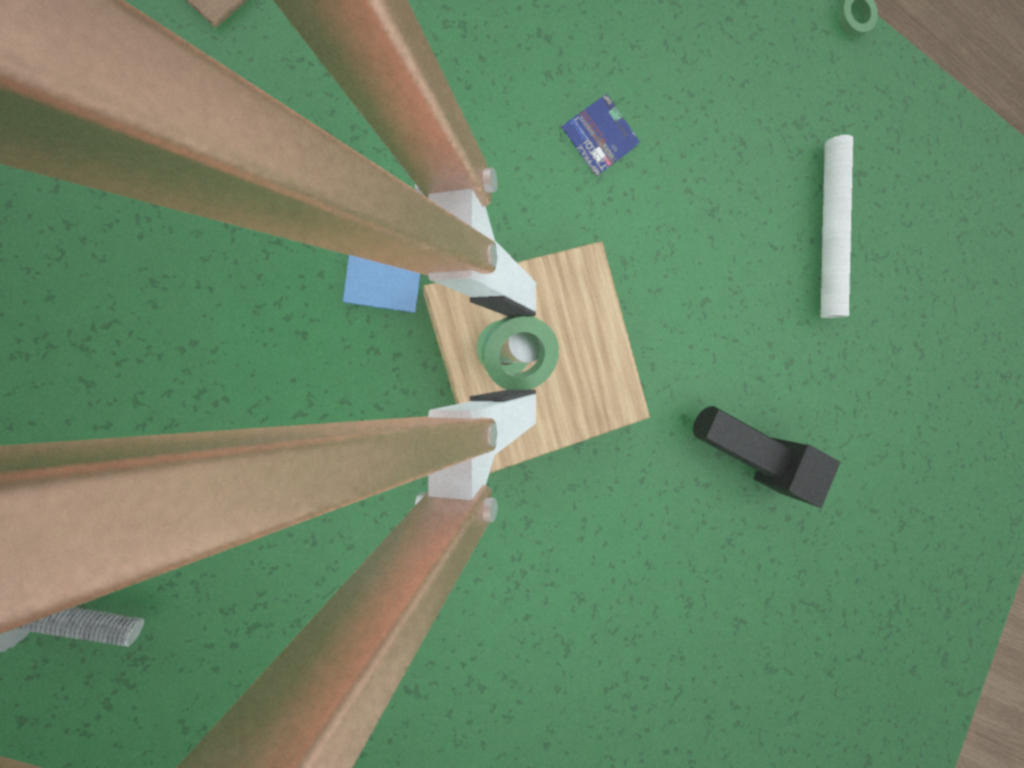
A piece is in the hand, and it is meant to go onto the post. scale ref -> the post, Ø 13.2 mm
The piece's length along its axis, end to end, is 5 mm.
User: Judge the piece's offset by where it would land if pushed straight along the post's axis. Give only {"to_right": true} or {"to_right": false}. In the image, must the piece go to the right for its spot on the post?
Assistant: {"to_right": true}
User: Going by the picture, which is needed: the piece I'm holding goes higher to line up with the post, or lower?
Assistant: higher
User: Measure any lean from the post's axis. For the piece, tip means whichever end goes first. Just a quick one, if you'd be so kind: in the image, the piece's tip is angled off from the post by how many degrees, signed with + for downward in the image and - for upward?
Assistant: -18°
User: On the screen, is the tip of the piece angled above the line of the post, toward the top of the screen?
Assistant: Yes
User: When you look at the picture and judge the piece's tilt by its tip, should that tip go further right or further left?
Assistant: The tip should go further right.
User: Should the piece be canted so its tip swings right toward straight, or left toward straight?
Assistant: Right
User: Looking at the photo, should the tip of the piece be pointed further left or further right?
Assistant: It should be pointed further right.
